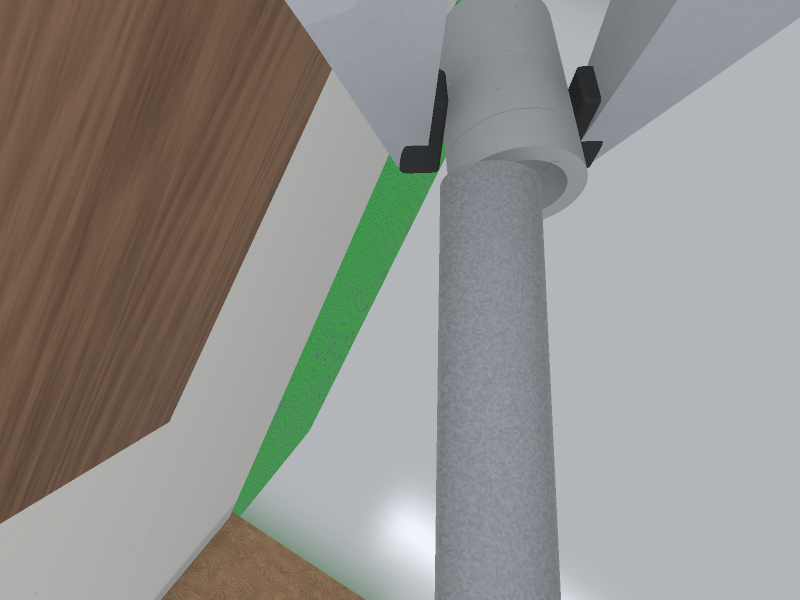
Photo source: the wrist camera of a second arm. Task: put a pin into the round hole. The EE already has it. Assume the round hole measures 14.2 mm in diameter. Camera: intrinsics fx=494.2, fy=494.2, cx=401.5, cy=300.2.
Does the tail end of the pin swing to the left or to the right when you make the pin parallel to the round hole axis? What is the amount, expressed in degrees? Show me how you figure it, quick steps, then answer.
Tip at (489, 187)
30 mm back along its center line: (493, 407)
If it were straight, that would be at (519, 402)
The difference has a component of 28.4 px to the left
At about 8.53 px/mm, that's 28.4 / 8.53 = 3.3 mm
Its tail end leans asin(3.3 / 30) = 6° that way, so its tip points to the right
So: 6° right
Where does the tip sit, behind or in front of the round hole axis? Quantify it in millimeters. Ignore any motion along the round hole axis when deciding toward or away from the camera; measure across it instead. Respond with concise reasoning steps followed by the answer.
Tip at (489, 187), round hole at (517, 191)
Gap along the axis ≈ 1.5 mm
Pushed straight in, it lands at (488, 178)
Its miss has a component of 18.6 px toward the viewer
Scale that way ≈ 4.06 px/mm
Offset = 18.6 / 4.06 = 4.6 mm
So: 4.6 mm in front
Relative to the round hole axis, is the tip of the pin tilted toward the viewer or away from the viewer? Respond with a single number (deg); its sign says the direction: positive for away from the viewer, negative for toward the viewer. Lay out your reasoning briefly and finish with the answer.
If it were straight, the pin would be seen about 55° from end-on
It's seen about 61° from end-on
Its tail end leans 61 - 55 = 6° away from the viewer, so its tip points toward the viewer
So: -6
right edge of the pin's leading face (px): (540, 182)
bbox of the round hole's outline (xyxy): [469, 160, 567, 218]
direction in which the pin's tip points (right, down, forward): [0.03, -0.96, 0.27]
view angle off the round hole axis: 56°
